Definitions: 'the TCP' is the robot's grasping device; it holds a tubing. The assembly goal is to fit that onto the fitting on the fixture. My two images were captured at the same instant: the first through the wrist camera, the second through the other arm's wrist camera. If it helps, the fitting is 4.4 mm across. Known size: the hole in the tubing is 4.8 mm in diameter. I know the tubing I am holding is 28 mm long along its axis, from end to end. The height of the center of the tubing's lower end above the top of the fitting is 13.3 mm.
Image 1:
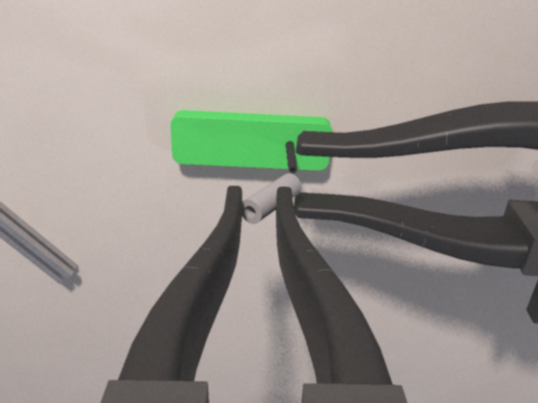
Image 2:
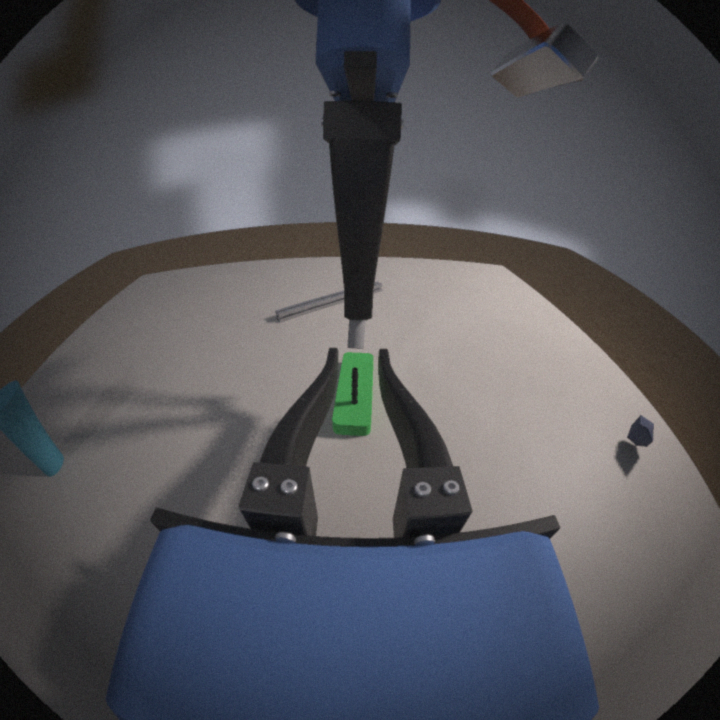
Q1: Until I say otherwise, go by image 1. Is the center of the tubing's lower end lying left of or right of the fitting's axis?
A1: left

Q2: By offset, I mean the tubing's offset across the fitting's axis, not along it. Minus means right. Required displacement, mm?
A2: -1.4 mm

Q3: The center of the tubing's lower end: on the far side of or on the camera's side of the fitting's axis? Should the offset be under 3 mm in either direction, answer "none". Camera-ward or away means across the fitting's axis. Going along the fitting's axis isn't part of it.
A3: none

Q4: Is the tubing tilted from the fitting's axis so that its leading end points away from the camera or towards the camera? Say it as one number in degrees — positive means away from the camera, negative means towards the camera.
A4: +7.9

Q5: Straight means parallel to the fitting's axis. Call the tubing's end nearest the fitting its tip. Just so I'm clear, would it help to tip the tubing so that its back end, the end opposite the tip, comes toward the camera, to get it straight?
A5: No

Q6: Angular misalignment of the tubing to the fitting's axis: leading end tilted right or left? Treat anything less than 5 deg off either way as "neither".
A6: right

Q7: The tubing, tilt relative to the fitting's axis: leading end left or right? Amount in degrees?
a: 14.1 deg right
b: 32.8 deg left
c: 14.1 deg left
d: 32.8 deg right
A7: d
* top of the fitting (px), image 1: (292, 169)
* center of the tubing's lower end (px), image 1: (291, 184)
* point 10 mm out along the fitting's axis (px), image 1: (294, 180)
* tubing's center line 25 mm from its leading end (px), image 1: (255, 208)
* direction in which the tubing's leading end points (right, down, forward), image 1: [0.56, -0.38, 0.74]
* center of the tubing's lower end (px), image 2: (355, 348)
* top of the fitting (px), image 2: (355, 368)
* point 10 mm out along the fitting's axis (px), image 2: (355, 354)
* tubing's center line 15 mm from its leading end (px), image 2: (357, 321)
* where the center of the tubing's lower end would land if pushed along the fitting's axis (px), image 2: (355, 367)
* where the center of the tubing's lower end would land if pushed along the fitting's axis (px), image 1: (289, 169)

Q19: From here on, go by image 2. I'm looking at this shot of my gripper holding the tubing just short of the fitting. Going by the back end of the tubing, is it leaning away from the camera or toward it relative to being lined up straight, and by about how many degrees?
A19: Away from the camera, 33.6°

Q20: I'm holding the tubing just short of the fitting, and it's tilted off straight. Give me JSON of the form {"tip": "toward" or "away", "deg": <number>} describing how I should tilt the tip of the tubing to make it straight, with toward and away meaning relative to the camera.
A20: {"tip": "away", "deg": 33.6}
